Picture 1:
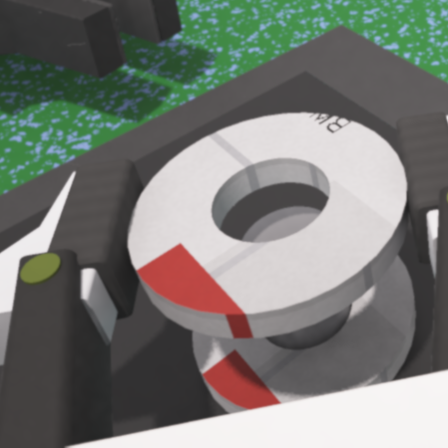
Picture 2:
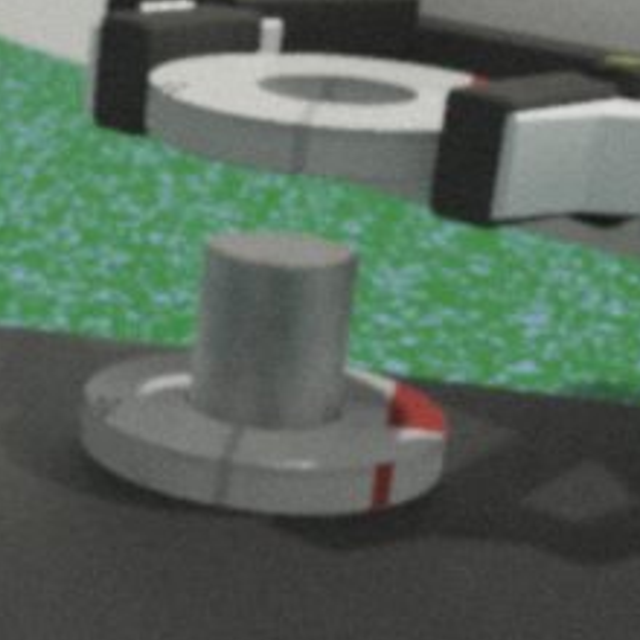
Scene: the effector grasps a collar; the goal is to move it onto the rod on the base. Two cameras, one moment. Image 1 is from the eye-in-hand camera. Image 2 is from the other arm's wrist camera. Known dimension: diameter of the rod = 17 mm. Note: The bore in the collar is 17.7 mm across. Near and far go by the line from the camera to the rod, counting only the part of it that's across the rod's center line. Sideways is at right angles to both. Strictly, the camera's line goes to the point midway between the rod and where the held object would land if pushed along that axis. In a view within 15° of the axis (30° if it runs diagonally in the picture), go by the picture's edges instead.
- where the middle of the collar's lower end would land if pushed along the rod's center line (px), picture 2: x=317, y=243
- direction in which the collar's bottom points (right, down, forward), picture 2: [-0.04, 0.91, 0.40]
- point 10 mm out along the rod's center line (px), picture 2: x=292, y=161
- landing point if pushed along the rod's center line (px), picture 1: x=290, y=271

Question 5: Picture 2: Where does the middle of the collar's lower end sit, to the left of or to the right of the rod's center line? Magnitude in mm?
3.8 mm right

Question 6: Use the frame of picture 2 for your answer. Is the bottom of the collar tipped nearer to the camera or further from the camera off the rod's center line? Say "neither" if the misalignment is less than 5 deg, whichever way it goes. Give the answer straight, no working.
neither
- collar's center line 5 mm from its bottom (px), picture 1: x=271, y=199
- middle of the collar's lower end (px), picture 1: x=277, y=222
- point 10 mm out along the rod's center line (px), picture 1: x=279, y=202

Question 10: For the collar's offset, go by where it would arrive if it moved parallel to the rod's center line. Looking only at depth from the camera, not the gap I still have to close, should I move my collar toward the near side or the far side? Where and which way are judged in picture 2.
Toward the near side.

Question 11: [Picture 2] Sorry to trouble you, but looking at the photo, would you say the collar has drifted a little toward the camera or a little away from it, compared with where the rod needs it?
away
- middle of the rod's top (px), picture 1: x=289, y=242
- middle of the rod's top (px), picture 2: x=282, y=251
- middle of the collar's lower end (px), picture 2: x=331, y=138
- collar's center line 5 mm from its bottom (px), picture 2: x=336, y=93
